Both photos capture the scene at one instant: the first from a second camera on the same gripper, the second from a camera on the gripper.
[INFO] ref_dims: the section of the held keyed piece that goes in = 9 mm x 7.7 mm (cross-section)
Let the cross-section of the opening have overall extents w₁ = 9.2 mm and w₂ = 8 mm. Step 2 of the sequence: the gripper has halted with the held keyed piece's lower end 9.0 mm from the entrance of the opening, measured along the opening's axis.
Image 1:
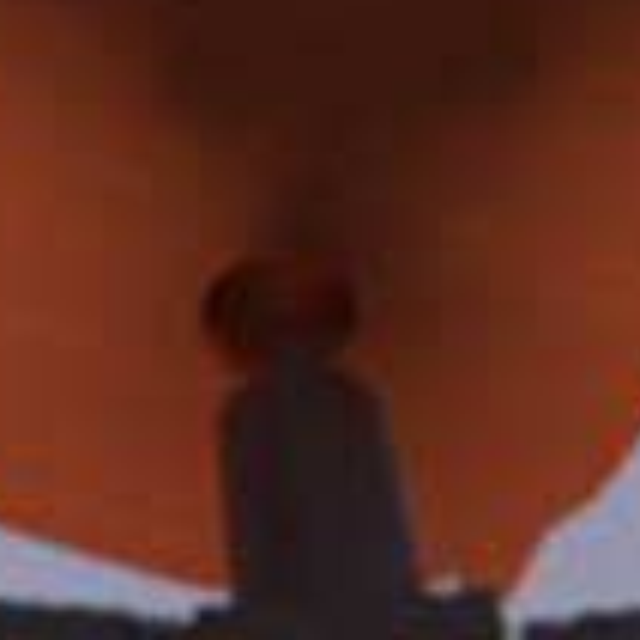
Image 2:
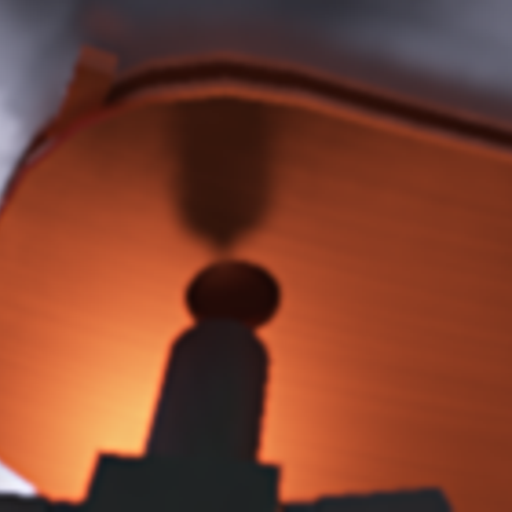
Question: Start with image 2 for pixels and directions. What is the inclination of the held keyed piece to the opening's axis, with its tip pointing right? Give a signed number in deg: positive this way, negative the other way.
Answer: 6

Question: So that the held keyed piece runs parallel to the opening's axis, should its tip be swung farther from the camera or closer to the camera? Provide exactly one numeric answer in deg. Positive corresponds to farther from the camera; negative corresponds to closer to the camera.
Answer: -2

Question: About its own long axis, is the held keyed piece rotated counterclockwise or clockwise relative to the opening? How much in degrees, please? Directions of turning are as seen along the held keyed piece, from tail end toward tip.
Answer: Counterclockwise, 19°

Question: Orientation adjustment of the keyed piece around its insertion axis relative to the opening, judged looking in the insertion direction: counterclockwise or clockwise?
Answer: clockwise

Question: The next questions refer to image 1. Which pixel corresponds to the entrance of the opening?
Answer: (279, 321)

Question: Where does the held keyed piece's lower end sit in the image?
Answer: (300, 427)

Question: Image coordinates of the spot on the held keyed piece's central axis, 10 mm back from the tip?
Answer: (321, 562)

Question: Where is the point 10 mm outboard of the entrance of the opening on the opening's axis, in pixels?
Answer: (272, 432)

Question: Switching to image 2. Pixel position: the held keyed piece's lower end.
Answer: (219, 358)

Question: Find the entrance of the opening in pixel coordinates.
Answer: (232, 298)

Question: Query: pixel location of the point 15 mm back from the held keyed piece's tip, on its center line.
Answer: (195, 485)

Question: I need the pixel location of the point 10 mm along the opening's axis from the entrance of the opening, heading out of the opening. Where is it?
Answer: (235, 370)

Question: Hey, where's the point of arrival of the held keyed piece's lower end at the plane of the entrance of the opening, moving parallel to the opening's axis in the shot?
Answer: (217, 294)

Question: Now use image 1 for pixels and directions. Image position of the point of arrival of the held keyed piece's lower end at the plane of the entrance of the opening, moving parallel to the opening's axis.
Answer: (304, 328)

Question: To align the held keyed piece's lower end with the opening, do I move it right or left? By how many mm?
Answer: Left, 1.2 mm

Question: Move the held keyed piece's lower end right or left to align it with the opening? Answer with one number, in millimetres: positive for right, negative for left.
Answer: -1.2
